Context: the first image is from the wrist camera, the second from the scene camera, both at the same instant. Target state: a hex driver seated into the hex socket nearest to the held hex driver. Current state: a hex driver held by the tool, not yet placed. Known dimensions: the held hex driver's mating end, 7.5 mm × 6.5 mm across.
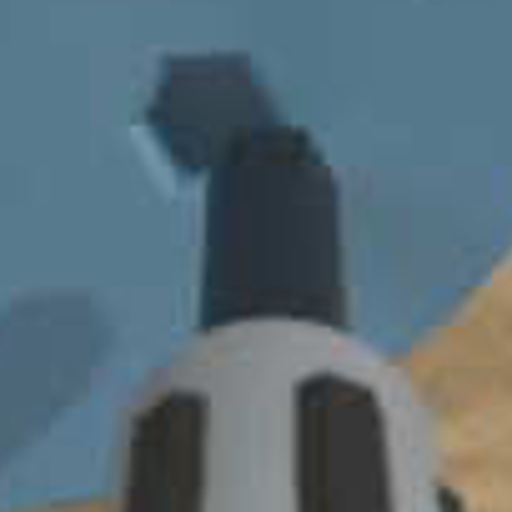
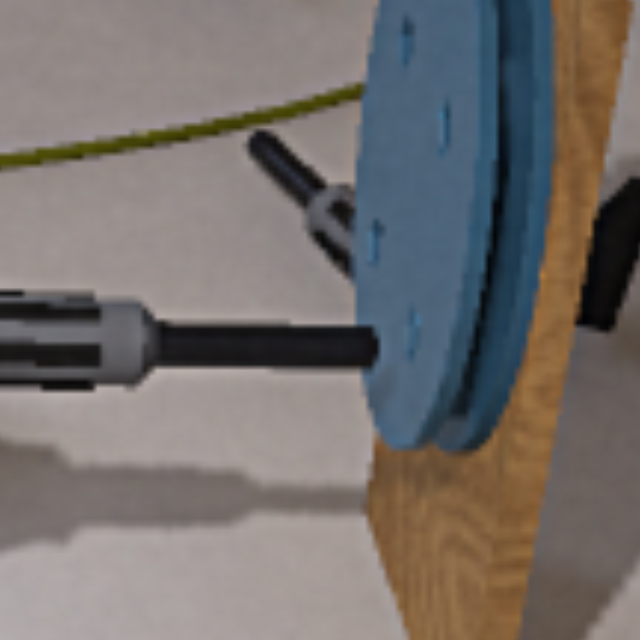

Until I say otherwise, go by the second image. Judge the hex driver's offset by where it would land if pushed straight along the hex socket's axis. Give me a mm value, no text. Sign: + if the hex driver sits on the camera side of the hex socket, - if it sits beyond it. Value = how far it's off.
3.2
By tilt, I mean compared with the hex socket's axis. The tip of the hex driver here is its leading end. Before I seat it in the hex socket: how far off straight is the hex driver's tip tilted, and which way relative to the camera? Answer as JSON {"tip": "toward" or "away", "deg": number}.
{"tip": "away", "deg": 2}
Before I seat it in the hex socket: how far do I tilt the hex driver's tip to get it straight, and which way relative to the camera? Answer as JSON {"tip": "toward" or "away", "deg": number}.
{"tip": "toward", "deg": 2}
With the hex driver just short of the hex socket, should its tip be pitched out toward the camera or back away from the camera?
Out toward the camera
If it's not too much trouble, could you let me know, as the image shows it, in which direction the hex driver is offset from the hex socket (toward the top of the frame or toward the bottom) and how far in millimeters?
Toward the bottom of the frame, 2.5 mm
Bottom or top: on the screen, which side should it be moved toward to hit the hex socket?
top
